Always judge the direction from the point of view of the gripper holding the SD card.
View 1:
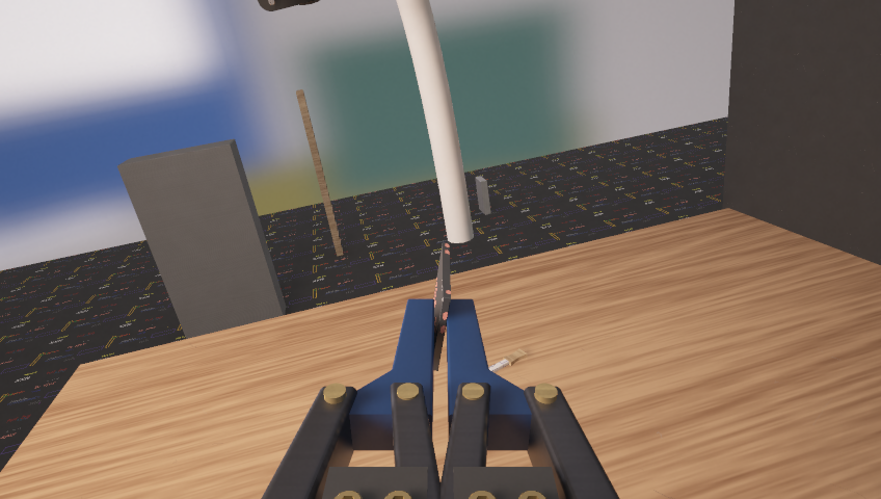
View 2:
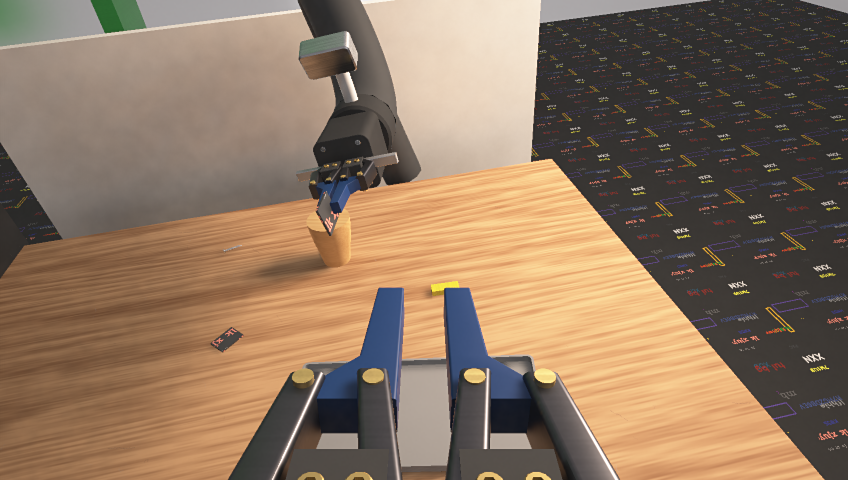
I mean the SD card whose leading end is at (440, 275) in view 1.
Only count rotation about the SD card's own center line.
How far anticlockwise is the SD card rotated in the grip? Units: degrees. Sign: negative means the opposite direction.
-8
